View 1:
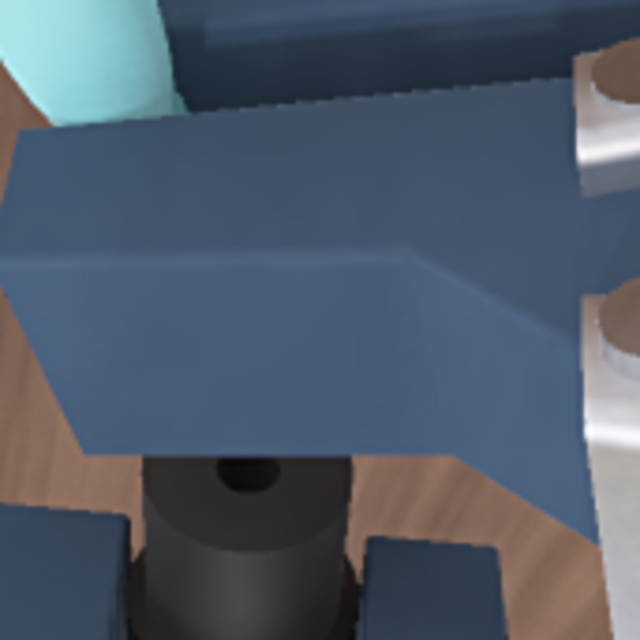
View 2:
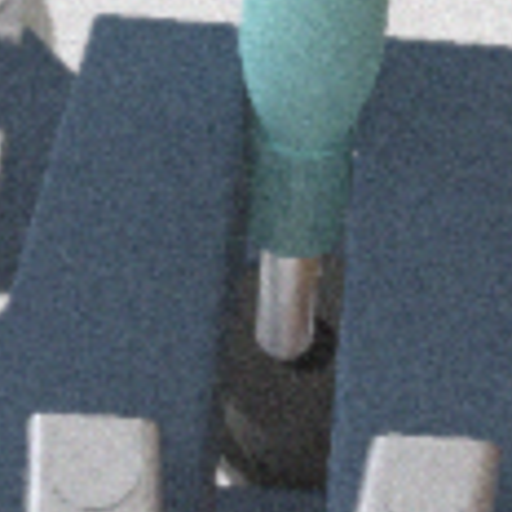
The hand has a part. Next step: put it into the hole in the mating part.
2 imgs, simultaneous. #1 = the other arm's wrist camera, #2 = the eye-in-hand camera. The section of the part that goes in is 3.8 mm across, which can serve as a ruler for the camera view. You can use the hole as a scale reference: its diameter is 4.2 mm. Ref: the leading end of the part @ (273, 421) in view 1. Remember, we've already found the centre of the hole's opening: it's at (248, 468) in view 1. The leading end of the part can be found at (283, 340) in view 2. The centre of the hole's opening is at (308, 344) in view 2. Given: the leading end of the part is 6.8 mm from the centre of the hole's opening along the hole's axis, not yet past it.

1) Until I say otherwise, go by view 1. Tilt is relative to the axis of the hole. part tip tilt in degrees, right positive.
21
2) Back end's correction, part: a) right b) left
a
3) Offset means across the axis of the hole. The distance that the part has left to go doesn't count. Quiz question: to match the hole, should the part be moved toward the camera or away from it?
Away from it
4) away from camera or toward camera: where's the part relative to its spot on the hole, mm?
toward camera, 2 mm
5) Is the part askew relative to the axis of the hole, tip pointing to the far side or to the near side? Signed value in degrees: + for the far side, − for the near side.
-3
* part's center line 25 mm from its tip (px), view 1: (111, 93)
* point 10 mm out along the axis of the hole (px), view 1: (251, 364)
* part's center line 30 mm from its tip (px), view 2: (312, 37)
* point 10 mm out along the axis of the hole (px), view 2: (308, 307)
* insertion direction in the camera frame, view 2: [-0.11, 0.33, 0.94]
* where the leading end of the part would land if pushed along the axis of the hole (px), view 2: (284, 363)
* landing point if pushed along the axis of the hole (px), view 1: (269, 489)
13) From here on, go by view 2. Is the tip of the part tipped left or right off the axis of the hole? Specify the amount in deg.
left, 3°
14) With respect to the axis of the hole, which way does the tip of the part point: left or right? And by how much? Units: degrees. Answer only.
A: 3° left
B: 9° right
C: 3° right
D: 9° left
A
